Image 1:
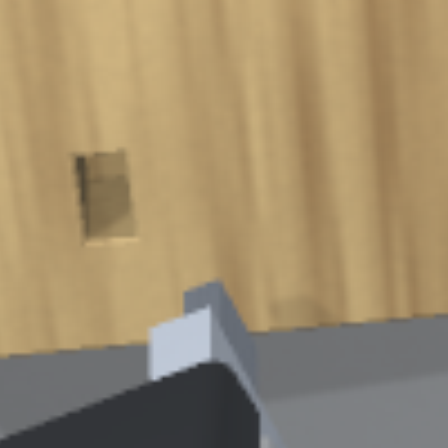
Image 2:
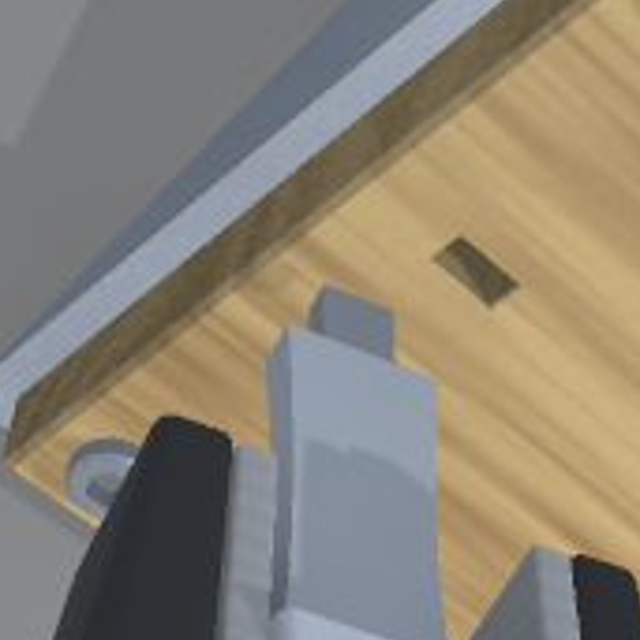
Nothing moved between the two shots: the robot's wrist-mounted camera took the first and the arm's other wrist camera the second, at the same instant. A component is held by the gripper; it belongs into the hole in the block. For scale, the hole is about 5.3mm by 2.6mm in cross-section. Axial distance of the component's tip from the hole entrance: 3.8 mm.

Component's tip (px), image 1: (220, 317)

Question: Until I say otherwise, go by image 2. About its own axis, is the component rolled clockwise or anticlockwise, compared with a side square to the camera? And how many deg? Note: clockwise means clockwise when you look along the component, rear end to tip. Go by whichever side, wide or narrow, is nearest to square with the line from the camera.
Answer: Clockwise, 27.0 deg
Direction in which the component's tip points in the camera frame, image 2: [-0.01, -0.50, 0.86]
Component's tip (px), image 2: (351, 308)
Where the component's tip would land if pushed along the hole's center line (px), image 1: (217, 273)
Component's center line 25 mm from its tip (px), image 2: (355, 608)

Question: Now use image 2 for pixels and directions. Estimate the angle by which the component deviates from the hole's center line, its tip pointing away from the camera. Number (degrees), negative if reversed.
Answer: +1.0

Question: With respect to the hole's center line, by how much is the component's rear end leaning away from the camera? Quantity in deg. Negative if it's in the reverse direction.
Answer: -1.0
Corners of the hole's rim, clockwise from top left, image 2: (430, 260), (460, 237), (517, 286), (488, 308)

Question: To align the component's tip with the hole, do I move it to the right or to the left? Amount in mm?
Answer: Right, 7.7 mm

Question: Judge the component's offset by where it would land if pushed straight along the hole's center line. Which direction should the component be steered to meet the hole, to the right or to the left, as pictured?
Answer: It should be steered to the right.
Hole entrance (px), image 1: (105, 199)

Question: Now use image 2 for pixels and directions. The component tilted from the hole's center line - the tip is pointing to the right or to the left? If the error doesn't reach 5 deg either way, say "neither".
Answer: neither
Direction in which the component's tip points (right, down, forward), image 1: [0.00, -0.49, 0.87]

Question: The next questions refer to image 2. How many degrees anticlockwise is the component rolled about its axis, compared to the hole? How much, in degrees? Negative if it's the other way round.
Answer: +18.5

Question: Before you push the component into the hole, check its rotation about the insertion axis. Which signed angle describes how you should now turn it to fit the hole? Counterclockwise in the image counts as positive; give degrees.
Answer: -18.5°
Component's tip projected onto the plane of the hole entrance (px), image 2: (353, 270)
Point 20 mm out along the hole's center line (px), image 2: (483, 496)
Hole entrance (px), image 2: (474, 273)
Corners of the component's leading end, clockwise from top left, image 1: (183, 289), (219, 276), (256, 345), (220, 357)
